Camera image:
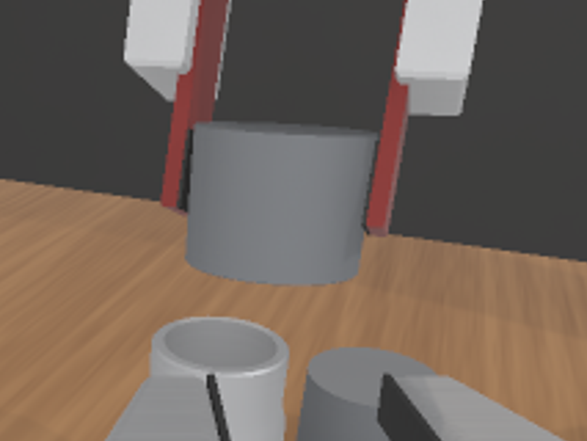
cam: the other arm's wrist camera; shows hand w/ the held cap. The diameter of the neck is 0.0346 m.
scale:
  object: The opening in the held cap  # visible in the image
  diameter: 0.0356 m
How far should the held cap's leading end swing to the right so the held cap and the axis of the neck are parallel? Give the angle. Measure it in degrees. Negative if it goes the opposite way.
-1
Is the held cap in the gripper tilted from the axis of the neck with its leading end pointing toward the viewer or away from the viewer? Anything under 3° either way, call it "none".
Toward
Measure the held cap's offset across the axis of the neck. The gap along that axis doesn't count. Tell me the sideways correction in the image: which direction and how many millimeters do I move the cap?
Left, 10 mm
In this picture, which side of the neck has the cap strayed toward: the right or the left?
It has strayed toward the right.
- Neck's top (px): (220, 342)
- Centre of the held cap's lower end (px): (270, 264)
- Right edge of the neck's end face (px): (286, 349)
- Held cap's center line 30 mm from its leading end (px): (285, 130)
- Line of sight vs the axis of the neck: 65°
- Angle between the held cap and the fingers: 15°
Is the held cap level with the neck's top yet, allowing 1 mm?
No
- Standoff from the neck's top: 22 mm
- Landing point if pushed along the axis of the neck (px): (259, 349)
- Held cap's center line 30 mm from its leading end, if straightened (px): (287, 132)
